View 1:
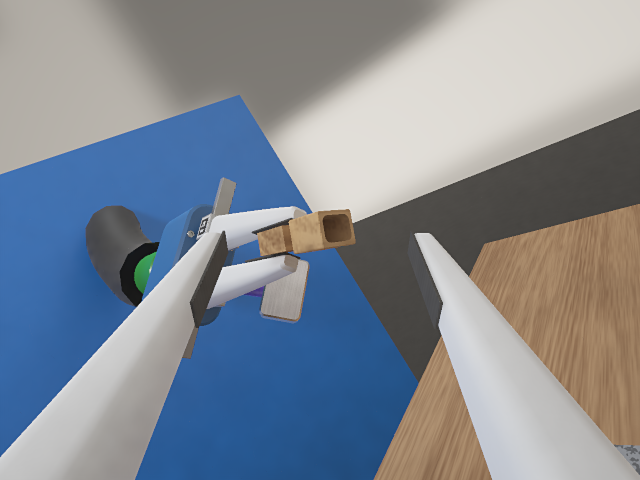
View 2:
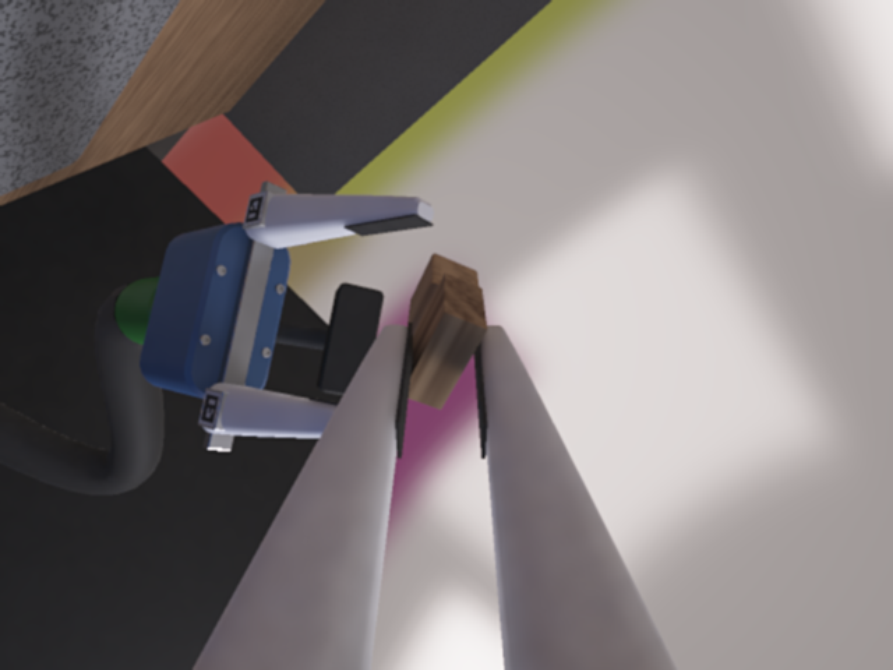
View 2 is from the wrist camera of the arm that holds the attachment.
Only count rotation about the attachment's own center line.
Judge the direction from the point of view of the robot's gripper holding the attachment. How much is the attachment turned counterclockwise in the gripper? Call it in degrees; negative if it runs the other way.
-24.7
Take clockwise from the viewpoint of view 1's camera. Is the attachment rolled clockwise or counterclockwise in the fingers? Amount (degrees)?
counterclockwise, 24.7°
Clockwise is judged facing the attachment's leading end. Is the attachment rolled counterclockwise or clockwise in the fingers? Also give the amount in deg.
counterclockwise, 24.7°
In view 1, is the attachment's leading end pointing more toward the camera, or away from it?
toward
